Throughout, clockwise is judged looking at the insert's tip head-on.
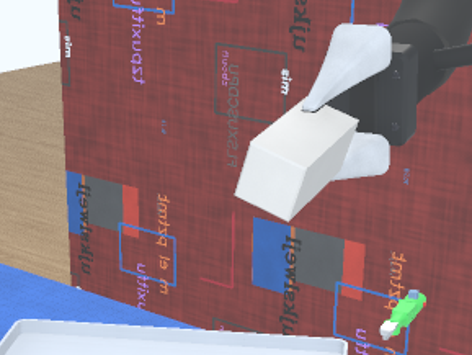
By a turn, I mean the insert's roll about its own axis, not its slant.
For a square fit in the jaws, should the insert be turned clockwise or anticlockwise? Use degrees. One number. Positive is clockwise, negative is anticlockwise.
-20
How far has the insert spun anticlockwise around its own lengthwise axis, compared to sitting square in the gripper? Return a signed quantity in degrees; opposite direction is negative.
-20
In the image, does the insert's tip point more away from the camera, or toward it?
Toward
